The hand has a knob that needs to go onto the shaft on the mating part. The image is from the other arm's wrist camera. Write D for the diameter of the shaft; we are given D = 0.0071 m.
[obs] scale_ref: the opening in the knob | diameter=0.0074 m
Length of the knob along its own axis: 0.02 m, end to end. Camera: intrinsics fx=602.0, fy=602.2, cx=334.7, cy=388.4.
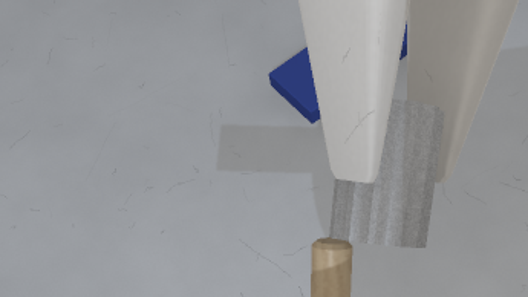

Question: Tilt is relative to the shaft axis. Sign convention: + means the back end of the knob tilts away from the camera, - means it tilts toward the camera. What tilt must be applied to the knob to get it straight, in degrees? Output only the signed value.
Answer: -9
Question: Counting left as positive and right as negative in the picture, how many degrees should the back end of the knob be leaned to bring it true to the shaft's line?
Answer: 4°
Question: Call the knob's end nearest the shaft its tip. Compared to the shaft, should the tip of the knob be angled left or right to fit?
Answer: Right.
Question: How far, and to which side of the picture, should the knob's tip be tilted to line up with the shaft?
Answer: 4° to the right
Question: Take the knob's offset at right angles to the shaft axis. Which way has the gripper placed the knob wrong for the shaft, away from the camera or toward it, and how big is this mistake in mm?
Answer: Toward the camera, 7.0 mm.
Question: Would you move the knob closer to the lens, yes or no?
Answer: No
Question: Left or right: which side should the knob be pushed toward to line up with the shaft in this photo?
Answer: left
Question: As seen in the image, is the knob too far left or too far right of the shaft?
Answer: Too far right
